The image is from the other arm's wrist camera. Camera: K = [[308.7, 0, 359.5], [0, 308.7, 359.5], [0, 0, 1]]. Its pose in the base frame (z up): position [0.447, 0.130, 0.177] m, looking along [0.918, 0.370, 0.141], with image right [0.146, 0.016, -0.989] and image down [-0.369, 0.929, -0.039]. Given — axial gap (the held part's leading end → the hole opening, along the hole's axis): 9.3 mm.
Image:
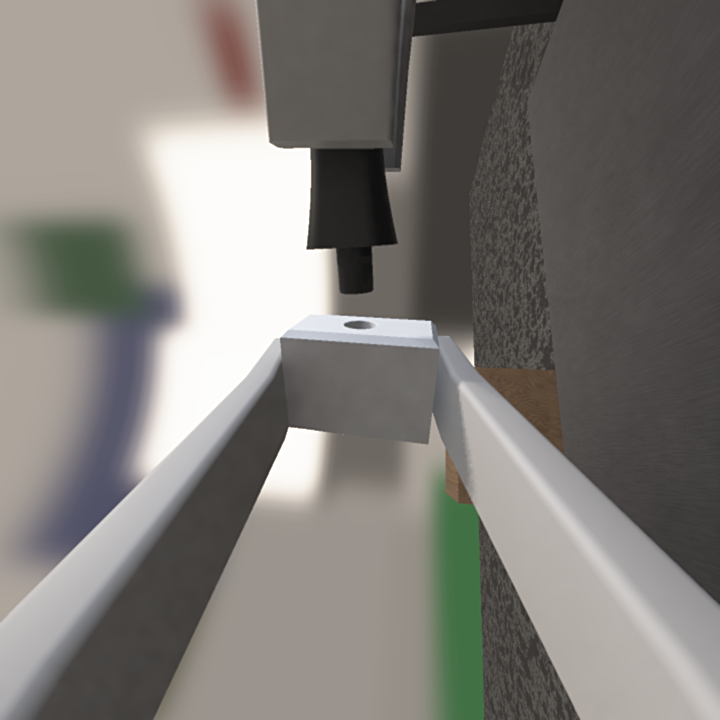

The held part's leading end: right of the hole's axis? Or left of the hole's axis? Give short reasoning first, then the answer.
Leading end at (356, 291), hole at (360, 324)
Gap along the axis ≈ 9.3 mm
Pushed straight in, it lands at (356, 329)
Its miss has a component of 4.1 px left
Scale that way ≈ 3.92 px/mm
Offset = 4.1 / 3.92 = 1.0 mm
Final answer: left

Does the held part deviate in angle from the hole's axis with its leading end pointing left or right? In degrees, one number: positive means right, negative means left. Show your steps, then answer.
Leading end at (356, 291)
20 mm back along its center line: (350, 196)
If it were straight, that would be at (357, 196)
The difference has a component of 6.8 px left
At about 4.7 px/mm, that's 6.8 / 4.7 = 1.4 mm
Its back end leans asin(1.4 / 20) = 4° that way, so its leading end points right
Final answer: 4

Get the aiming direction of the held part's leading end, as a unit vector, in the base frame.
[0.00, 1.00, -0.04]

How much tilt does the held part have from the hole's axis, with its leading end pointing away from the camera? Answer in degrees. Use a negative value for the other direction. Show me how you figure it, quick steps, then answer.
If it were straight, the held part would be seen about 80° from end-on
It's seen about 81° from end-on
Its back end leans 81 - 80 = 1° farther from the camera, so its leading end points closer to the camera
Final answer: -1

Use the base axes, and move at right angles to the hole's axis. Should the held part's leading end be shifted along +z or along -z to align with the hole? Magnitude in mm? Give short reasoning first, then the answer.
Move right ≈ 1.1 mm, along [0.15, 0.03, -0.99]
Move farther from the camera ≈ 4.8 mm, along [0.99, 0.00, 0.15]
z: 1.1 × -0.99 + 4.8 × 0.15 = -0.4 mm
Final answer: -z, 0.4 mm

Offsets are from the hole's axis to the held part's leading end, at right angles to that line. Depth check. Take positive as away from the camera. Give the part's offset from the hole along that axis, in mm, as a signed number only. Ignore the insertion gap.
-4.8

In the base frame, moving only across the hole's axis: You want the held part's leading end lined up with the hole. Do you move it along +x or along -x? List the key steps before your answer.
Move right ≈ 1.1 mm, along [0.15, 0.03, -0.99]
Move farther from the camera ≈ 4.8 mm, along [0.99, 0.00, 0.15]
x: 1.1 × 0.15 + 4.8 × 0.99 = 4.9 mm
Final answer: +x

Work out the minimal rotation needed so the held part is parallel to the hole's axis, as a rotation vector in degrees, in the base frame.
[4, 0, 0]
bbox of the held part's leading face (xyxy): [340, 289, 372, 294]
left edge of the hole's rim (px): (344, 324)
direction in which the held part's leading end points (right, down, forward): [0.06, 0.93, 0.36]
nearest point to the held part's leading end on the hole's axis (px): (360, 288)
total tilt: 4°
